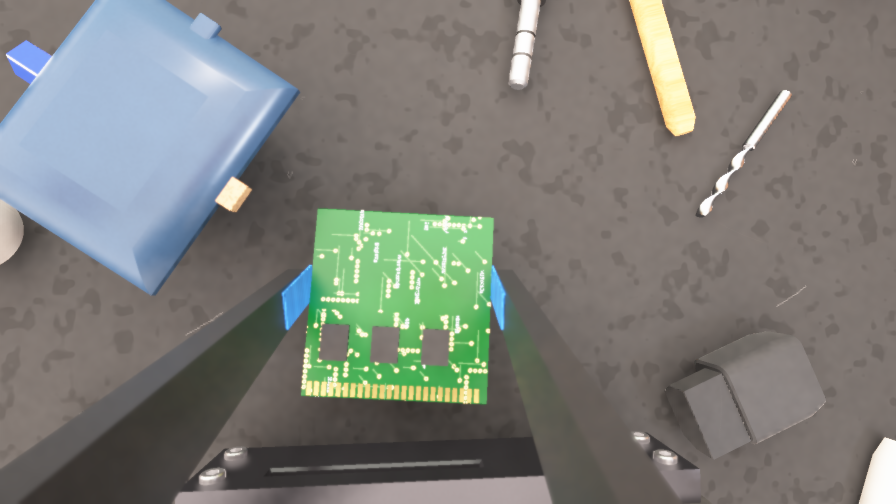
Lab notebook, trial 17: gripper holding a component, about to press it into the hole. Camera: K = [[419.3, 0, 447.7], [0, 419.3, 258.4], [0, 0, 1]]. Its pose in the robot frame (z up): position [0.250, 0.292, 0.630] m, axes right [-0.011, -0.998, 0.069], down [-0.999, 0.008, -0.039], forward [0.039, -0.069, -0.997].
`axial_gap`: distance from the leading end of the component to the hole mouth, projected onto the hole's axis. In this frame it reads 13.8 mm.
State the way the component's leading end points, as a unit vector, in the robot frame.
[-0.99, 0.07, 0.08]
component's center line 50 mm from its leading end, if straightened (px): [393, 219]

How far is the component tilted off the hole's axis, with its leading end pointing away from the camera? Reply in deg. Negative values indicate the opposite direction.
-4.1

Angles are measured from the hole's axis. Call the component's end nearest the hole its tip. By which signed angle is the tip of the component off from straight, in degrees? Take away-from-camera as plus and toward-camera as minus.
-4.1°
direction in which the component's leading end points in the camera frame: [-0.05, 0.99, -0.12]
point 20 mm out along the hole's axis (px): [376, 387]
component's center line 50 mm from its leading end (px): [405, 222]
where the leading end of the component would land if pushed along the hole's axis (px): [394, 450]

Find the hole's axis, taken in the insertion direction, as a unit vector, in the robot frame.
[-1.00, 0.00, 0.00]
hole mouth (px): [376, 467]

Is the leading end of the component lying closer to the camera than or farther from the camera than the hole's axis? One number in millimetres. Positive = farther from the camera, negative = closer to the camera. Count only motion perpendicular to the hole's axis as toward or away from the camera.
9.7

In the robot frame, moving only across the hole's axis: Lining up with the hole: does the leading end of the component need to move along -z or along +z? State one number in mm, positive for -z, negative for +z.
-10.1

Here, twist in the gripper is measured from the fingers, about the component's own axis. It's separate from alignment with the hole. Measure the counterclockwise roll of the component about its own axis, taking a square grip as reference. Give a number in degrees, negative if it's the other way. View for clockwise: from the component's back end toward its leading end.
-0.1
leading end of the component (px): [394, 399]

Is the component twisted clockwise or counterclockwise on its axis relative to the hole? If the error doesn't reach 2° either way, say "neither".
clockwise
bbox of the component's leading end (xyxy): [303, 394, 484, 404]

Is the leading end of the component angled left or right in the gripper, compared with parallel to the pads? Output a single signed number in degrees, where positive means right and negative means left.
-2.8
